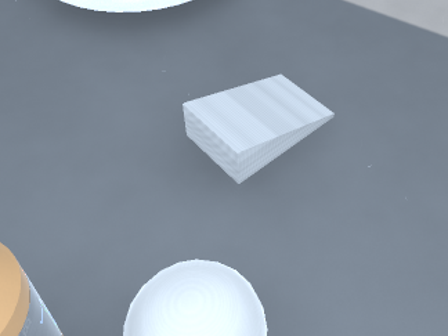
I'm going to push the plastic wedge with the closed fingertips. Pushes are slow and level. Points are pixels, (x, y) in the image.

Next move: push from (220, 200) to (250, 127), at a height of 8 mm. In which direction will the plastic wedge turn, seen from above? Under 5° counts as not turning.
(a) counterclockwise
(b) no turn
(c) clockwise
a
